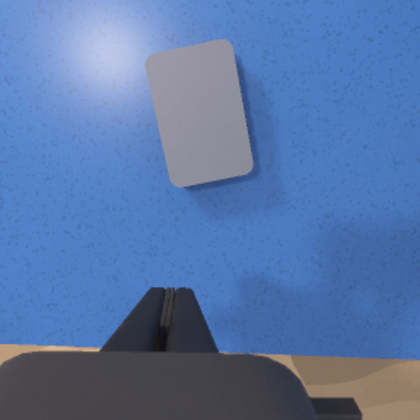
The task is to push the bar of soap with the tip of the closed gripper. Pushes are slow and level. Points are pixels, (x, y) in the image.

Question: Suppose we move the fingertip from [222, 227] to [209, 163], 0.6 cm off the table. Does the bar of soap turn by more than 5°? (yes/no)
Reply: no
